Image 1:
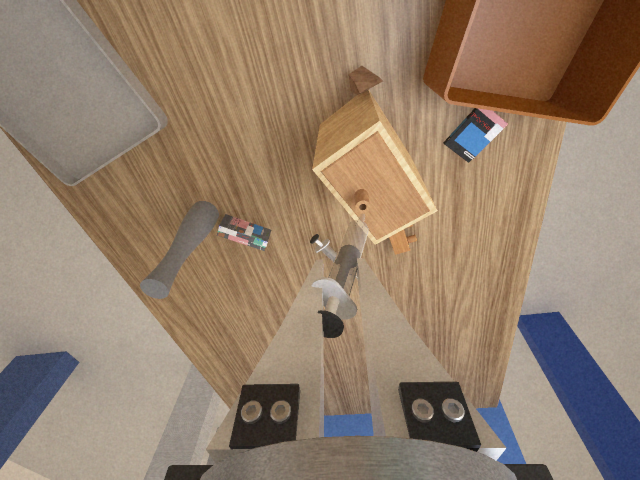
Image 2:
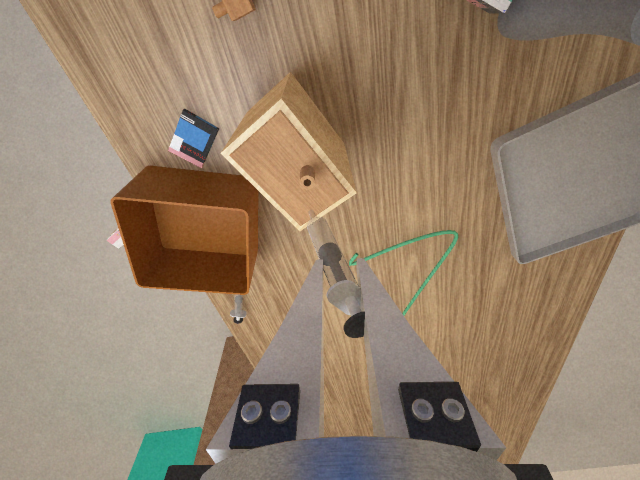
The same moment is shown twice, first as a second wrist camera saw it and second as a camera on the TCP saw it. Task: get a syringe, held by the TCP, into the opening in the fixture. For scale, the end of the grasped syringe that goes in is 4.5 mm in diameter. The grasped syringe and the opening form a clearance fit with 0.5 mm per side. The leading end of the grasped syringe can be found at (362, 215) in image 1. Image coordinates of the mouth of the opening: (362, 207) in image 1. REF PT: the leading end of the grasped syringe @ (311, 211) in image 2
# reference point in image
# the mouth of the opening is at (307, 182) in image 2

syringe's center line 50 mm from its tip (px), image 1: (346, 263)
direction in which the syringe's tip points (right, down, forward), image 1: [0.28, -0.56, 0.78]
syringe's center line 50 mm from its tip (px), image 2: (333, 261)
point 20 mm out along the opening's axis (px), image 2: (307, 196)
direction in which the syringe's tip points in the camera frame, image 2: [-0.25, -0.59, 0.77]
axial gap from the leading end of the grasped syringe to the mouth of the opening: 26 mm
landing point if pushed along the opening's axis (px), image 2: (311, 193)
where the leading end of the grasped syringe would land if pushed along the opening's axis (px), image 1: (360, 197)
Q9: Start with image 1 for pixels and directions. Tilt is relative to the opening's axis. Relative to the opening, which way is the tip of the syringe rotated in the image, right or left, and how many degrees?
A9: Right, 13 degrees
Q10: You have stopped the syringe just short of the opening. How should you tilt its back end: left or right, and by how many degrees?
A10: Right, 13°
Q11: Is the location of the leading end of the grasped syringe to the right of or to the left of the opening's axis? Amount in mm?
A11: left, 1 mm
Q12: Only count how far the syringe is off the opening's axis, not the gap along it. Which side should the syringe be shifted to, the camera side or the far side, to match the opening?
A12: The far side, 9 mm.
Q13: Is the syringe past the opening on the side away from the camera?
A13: No
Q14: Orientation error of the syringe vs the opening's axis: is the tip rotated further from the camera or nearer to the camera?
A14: further
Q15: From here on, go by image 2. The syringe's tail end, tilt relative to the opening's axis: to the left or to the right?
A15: right
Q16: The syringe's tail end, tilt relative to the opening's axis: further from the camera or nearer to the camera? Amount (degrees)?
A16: further, 1°
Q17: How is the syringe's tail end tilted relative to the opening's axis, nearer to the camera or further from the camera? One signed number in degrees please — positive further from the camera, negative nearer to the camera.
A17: 1
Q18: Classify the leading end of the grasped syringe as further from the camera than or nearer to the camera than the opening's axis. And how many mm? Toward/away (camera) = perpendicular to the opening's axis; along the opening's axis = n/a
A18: further, 8 mm
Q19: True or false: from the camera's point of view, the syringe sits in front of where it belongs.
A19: False
